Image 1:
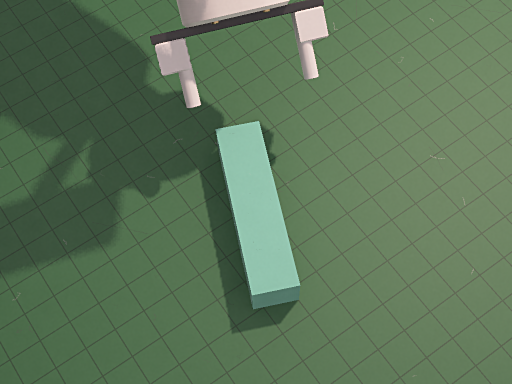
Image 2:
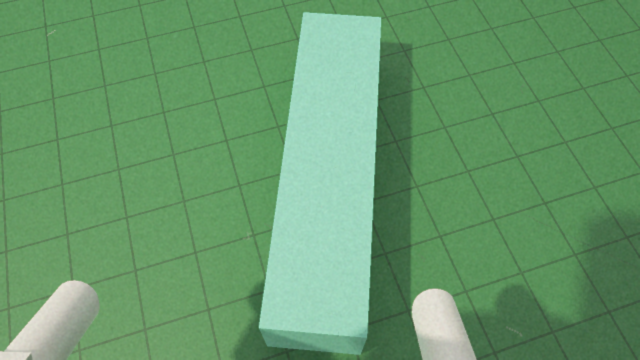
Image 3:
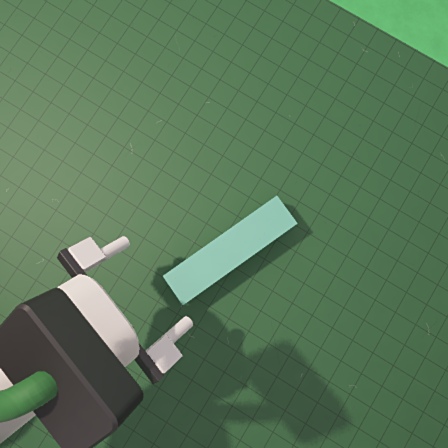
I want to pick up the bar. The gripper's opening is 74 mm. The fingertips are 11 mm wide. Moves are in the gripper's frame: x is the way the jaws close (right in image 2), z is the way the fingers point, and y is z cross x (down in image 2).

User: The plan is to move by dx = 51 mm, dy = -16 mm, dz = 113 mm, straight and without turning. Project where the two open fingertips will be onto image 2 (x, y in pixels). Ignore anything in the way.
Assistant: (321, 117) and (495, 120)

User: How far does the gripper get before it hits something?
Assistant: About 94 mm
